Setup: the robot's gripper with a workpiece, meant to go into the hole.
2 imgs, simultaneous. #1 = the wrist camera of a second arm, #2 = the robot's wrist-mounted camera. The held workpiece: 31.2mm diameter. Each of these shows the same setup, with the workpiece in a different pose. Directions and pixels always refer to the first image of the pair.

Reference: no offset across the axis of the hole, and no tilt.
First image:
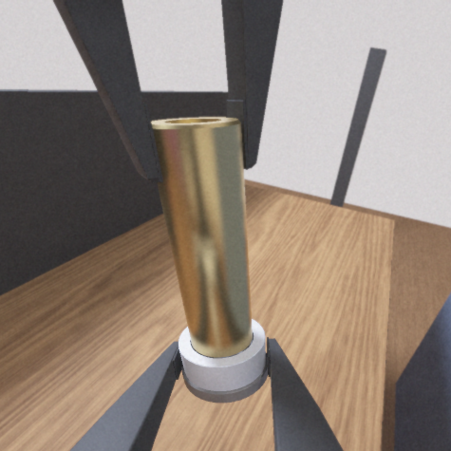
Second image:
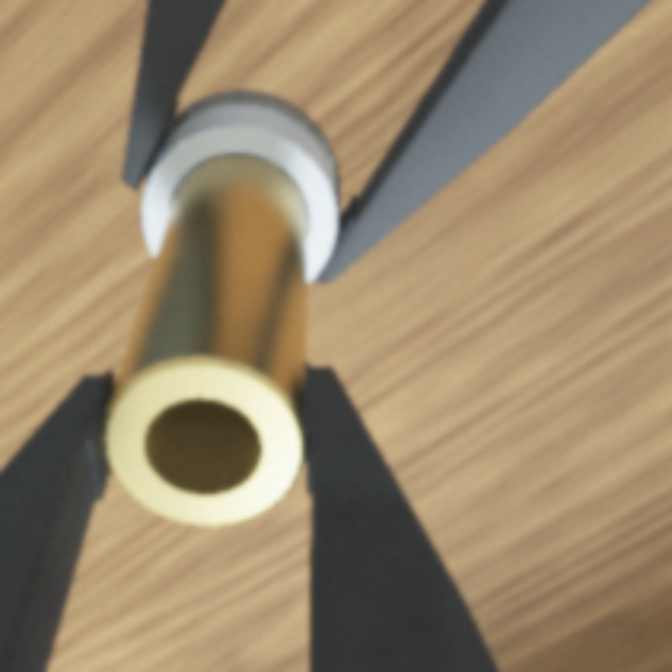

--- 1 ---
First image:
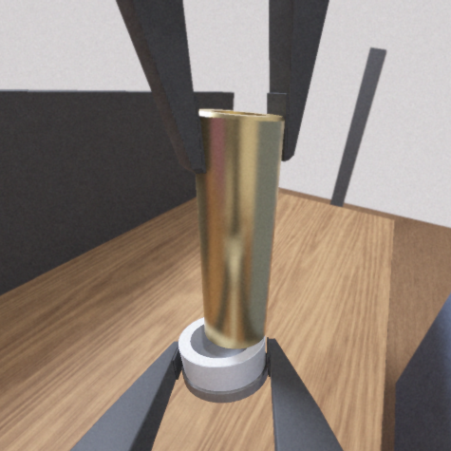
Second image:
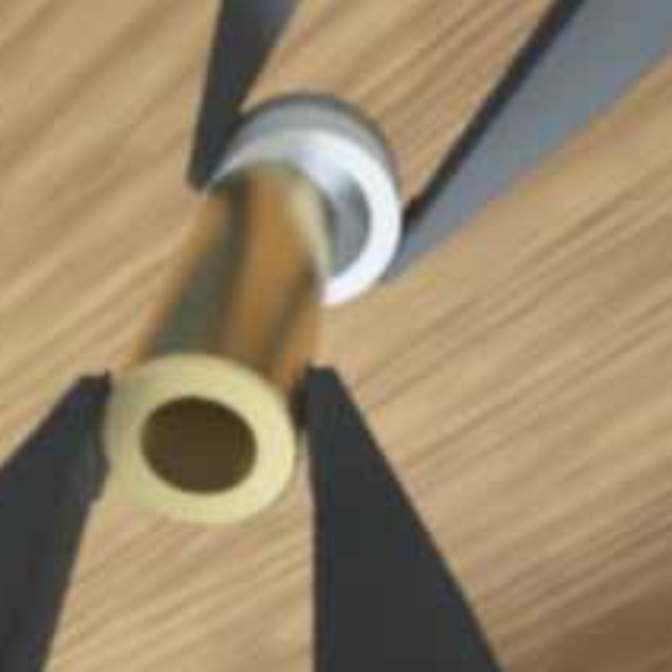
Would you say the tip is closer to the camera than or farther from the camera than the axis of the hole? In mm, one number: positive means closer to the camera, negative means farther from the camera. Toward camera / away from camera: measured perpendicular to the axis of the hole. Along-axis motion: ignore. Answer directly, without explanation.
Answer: -3

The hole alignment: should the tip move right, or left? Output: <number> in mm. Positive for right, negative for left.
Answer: -7
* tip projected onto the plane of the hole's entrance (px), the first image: (235, 332)
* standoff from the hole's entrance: 2 mm

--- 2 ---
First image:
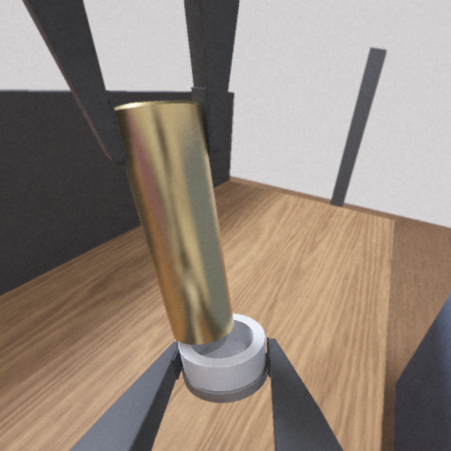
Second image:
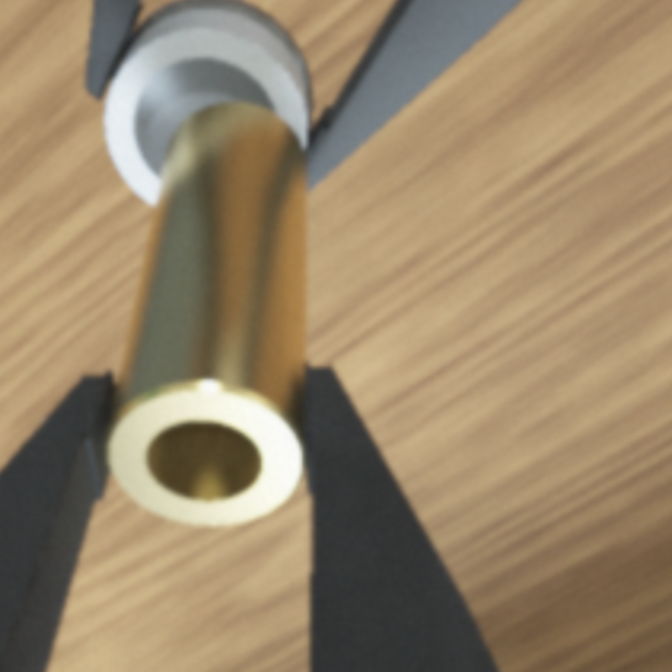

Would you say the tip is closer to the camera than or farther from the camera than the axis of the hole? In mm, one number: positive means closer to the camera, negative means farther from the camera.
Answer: -4

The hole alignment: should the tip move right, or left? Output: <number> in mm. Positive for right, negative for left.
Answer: 8
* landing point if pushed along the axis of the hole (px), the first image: (204, 334)
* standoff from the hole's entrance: 4 mm

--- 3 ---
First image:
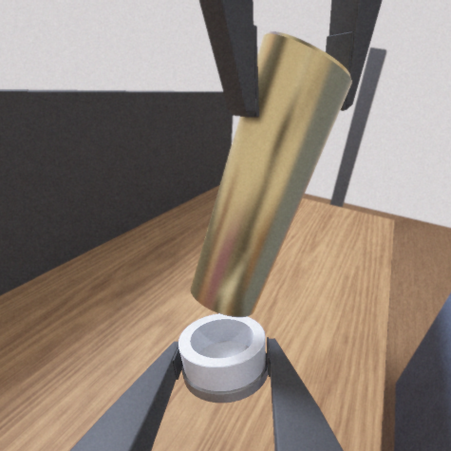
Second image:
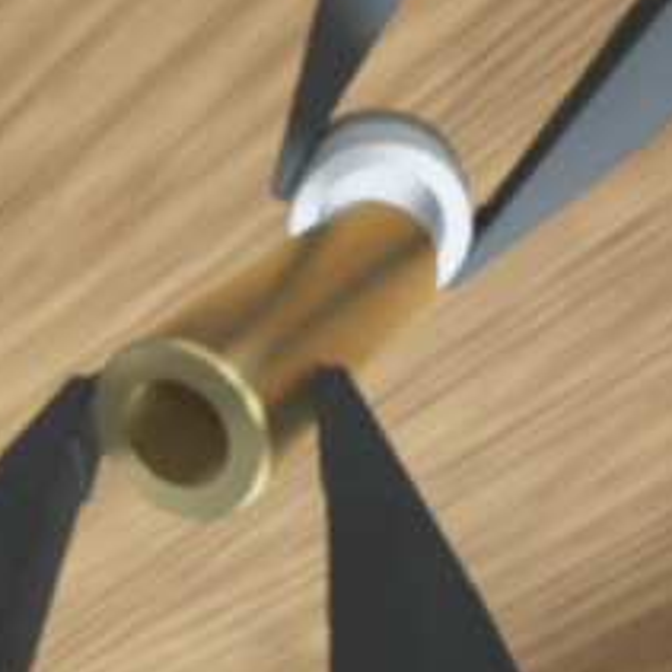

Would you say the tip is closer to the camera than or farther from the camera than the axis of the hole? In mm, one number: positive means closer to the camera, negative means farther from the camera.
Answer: 0

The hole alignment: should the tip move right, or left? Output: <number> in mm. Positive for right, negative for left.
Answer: -3
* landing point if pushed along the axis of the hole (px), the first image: (228, 336)
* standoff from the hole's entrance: 23 mm

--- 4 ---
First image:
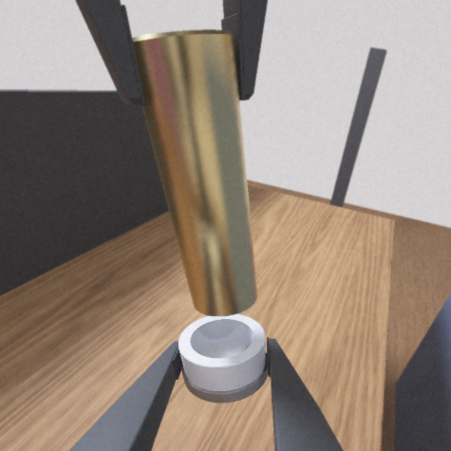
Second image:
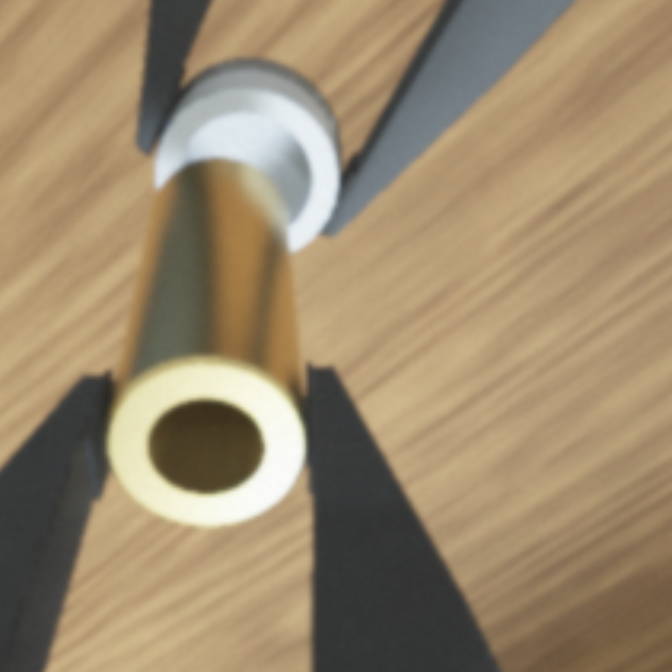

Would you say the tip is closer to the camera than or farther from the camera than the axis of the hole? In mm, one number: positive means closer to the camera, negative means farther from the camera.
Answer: -4

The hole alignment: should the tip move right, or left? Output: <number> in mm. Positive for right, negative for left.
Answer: -4
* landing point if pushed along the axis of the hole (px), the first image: (229, 331)
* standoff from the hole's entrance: 20 mm

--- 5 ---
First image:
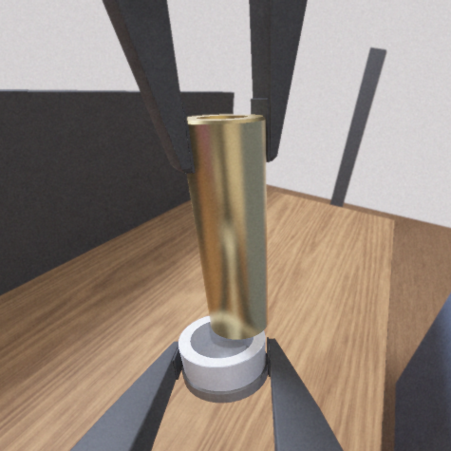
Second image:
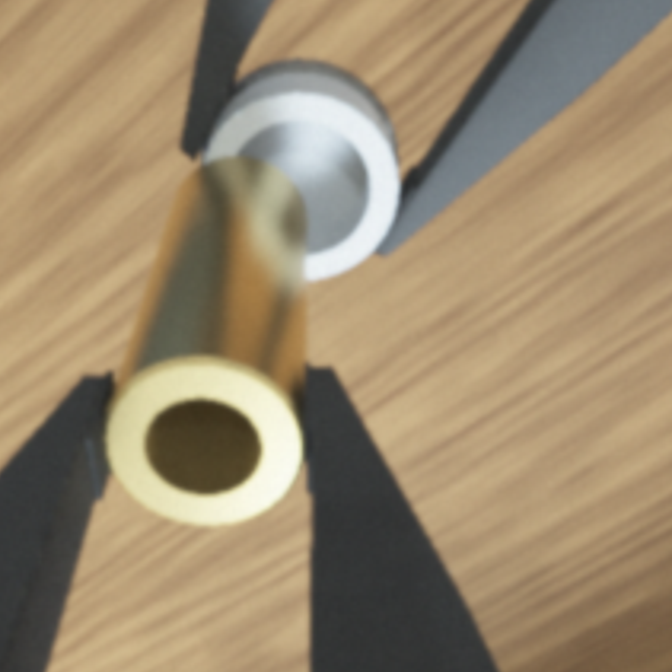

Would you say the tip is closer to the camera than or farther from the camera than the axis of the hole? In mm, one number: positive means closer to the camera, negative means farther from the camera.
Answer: -12

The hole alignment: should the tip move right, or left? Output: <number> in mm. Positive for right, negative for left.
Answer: -10
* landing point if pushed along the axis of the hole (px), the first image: (239, 321)
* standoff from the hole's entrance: 0 mm
